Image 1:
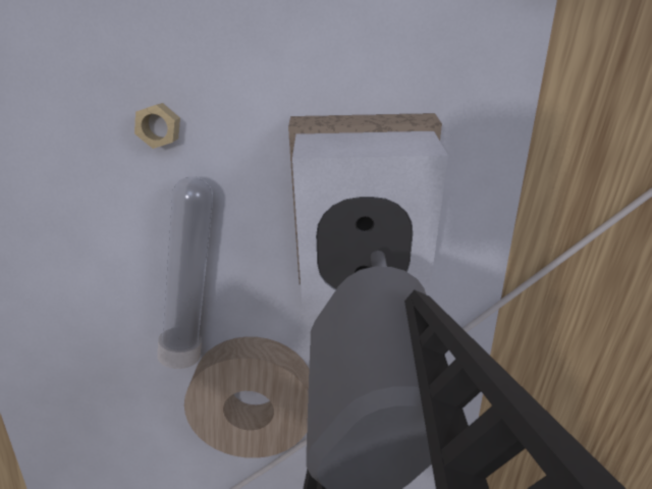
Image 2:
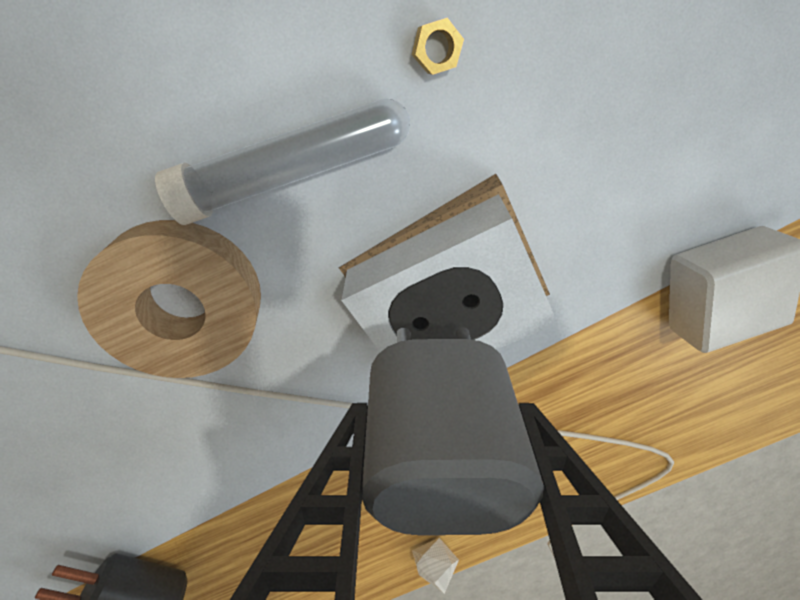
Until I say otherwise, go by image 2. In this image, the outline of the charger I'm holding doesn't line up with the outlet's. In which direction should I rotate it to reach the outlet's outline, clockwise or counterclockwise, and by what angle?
Counterclockwise, 29°.

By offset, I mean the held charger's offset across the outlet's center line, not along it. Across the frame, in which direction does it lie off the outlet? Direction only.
left

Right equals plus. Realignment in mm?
4.9 mm
